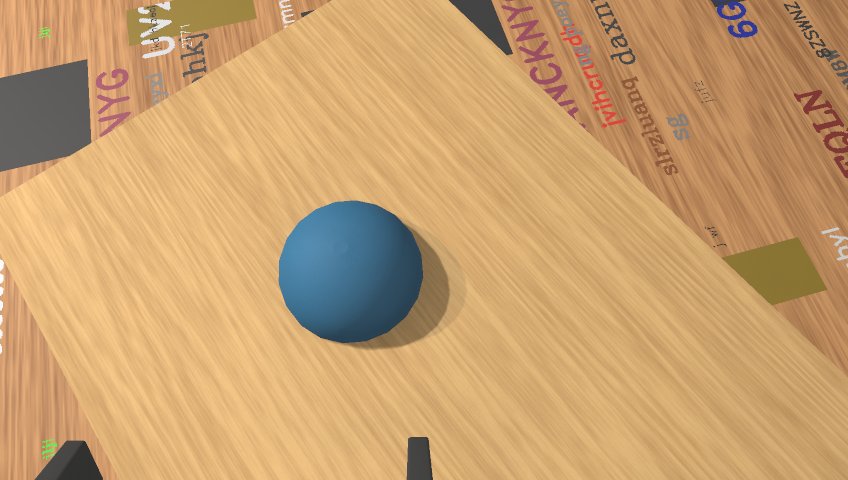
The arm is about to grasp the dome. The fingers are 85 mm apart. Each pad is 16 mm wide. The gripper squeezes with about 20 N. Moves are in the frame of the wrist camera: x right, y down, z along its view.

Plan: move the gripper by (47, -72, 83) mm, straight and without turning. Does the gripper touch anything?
Yes.

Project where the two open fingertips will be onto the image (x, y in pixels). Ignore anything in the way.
(325, 211) and (524, 208)

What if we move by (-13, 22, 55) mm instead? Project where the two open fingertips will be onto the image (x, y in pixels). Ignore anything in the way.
(152, 459) and (378, 457)

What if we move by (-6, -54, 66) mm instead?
(181, 255) and (397, 252)
